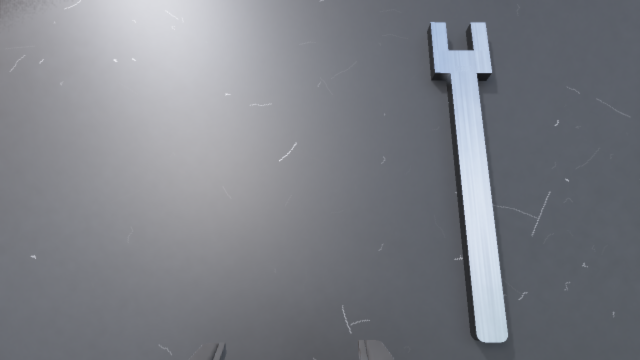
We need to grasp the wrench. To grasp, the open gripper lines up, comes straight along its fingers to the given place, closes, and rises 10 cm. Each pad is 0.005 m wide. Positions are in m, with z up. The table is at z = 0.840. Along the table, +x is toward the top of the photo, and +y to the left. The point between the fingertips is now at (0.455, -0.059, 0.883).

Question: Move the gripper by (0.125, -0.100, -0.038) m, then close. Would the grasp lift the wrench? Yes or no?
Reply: Yes

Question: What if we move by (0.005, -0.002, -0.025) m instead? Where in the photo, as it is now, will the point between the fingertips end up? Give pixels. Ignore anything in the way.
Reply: (301, 328)

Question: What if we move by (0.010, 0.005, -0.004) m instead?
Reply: (280, 318)
